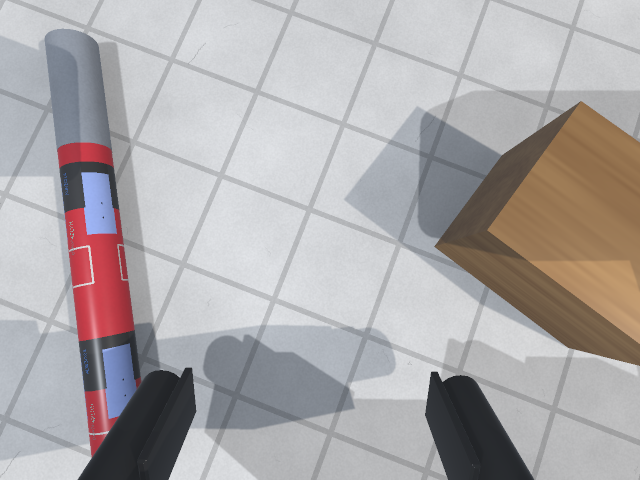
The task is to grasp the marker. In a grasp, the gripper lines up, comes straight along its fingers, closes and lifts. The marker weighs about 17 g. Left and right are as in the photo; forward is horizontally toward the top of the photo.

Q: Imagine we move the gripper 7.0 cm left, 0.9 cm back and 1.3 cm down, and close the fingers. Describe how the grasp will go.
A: It's held firmly, and lifts cleanly.

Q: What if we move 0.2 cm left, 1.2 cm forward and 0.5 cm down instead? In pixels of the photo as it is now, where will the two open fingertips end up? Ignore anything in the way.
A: (194, 344) and (414, 347)
